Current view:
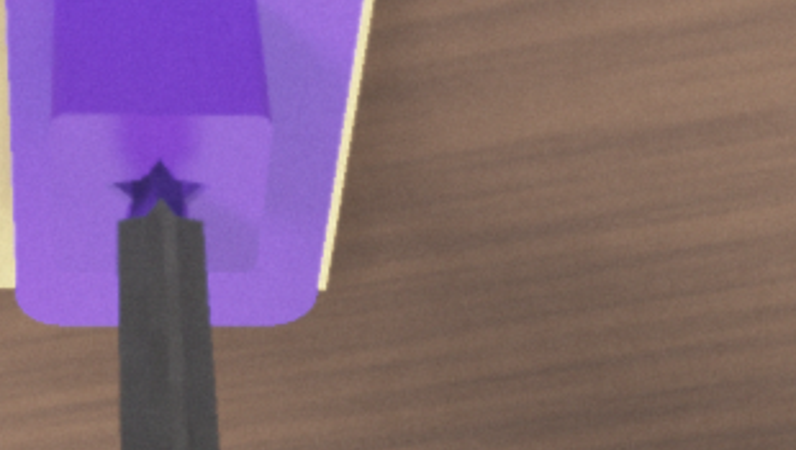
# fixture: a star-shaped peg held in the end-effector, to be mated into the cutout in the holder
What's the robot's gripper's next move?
It's lined up and straight, so slide it straight in.
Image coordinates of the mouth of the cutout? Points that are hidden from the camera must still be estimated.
(158, 197)
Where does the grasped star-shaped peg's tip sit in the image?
(159, 230)
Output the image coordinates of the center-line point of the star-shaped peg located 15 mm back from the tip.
(164, 346)
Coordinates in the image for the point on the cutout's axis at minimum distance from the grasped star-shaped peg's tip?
(159, 231)
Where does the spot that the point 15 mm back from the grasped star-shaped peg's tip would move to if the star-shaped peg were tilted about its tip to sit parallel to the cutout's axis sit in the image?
(164, 346)
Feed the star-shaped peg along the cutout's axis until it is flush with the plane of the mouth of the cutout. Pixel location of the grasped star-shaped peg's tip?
(158, 196)
